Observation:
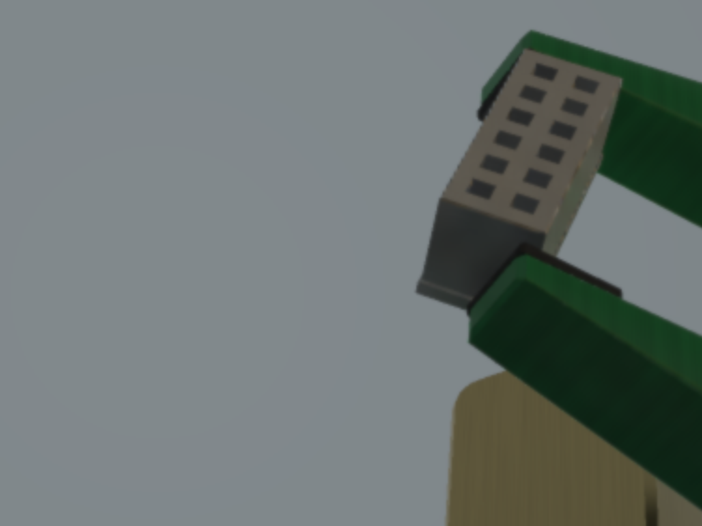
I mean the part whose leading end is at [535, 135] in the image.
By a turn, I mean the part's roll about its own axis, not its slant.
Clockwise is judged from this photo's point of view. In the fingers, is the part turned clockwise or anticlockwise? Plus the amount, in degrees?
clockwise, 15.9°

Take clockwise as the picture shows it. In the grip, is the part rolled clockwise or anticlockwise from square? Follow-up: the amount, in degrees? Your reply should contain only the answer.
clockwise, 15.9°

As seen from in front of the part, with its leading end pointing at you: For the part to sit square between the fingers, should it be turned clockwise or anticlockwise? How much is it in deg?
anticlockwise, 15.9°

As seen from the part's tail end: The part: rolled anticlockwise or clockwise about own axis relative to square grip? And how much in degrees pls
anticlockwise, 15.9°
